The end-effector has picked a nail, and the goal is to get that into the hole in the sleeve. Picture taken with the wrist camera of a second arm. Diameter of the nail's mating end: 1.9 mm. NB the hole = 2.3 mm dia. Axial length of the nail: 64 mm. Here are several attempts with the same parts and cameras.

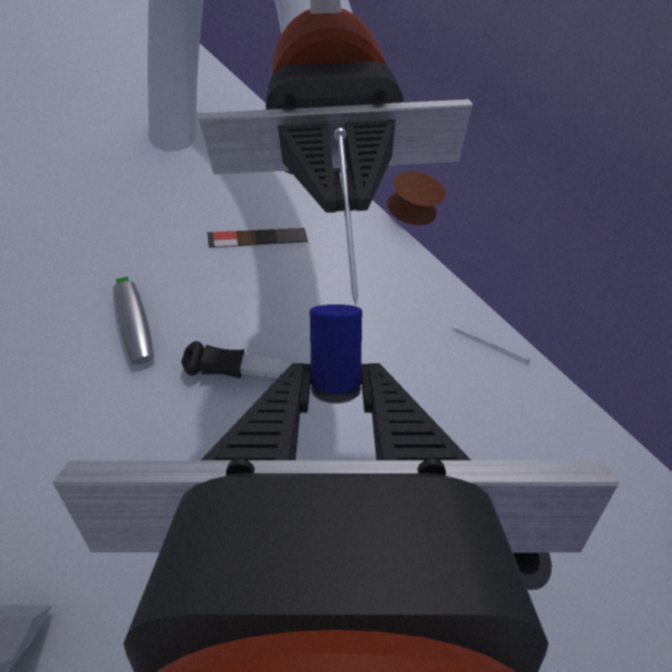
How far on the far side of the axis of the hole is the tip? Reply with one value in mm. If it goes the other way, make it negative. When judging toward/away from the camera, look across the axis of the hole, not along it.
1.9
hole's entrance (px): (335, 308)
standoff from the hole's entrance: 0.8 mm

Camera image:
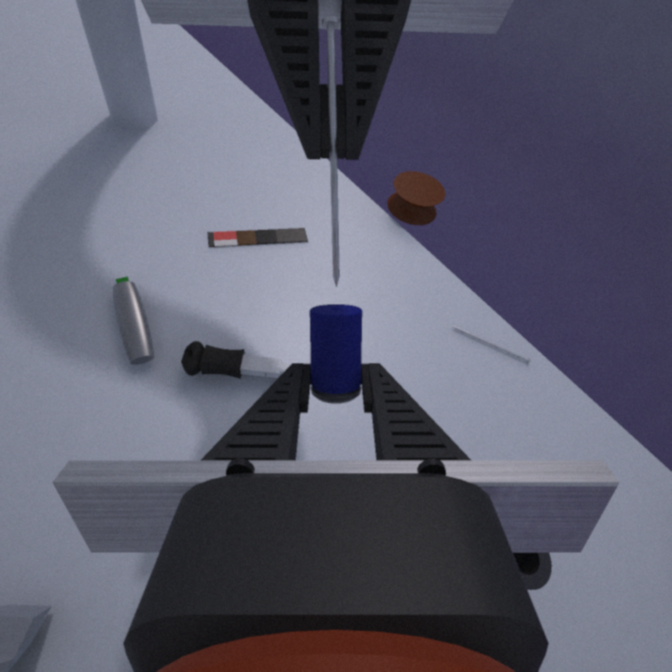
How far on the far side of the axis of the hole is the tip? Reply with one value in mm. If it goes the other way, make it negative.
-1.3
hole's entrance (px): (335, 308)
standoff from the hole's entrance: 6.6 mm

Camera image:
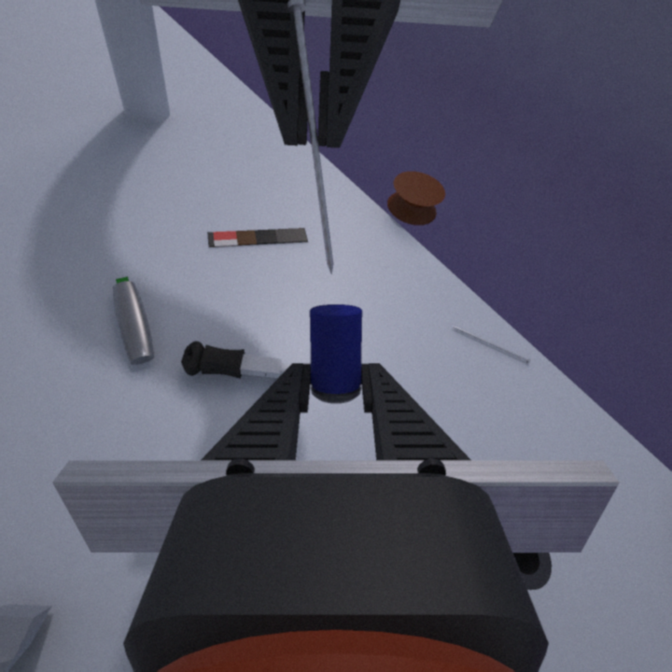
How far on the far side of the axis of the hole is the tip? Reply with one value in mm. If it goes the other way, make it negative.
-0.1
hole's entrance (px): (335, 308)
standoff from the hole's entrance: 9.9 mm

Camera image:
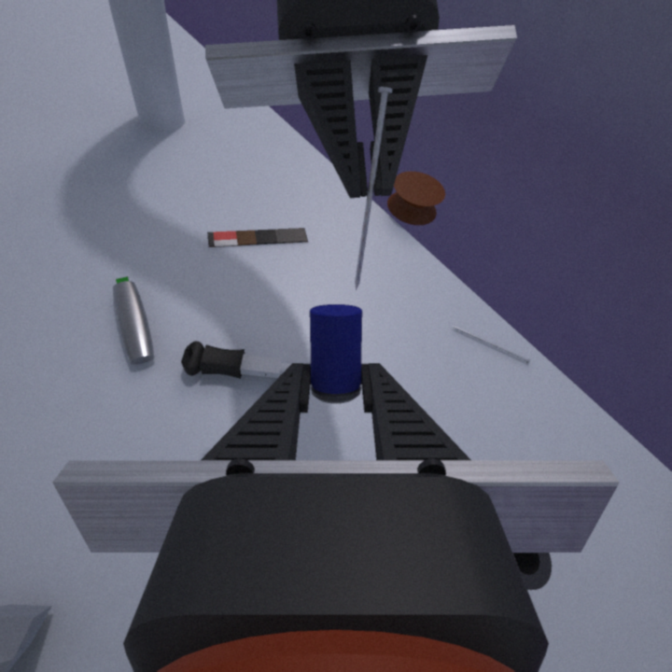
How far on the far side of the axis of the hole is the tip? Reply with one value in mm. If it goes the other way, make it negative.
33.7
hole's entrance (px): (335, 308)
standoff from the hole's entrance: 0.2 mm

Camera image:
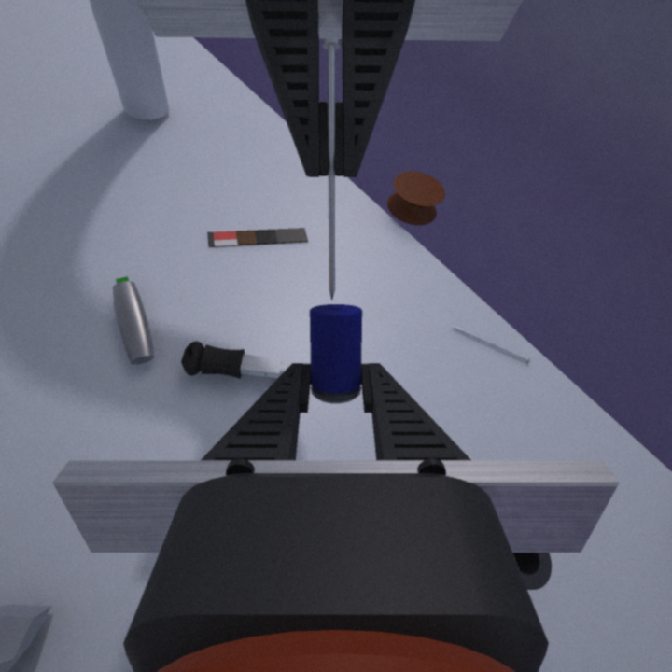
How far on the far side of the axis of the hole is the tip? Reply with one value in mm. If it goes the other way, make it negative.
1.3
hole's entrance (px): (335, 308)
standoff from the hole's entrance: 2.3 mm

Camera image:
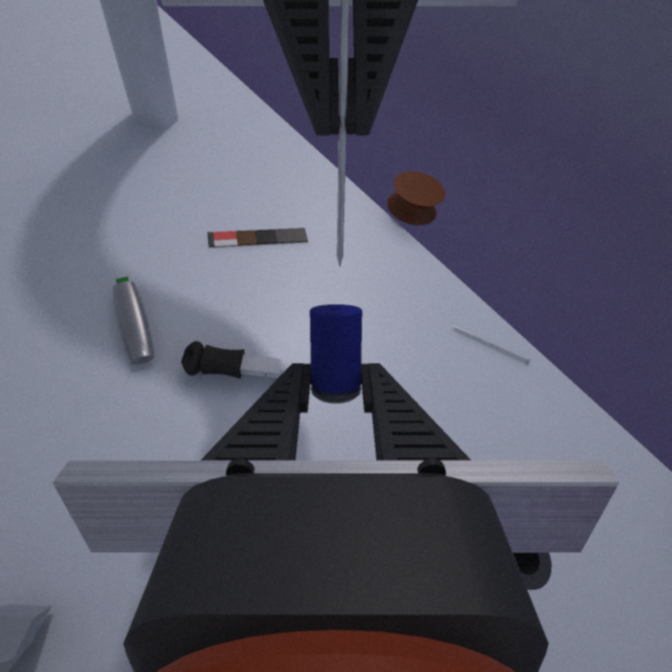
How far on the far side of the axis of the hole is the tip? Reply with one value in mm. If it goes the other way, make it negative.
0.0
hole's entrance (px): (335, 308)
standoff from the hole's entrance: 12.1 mm
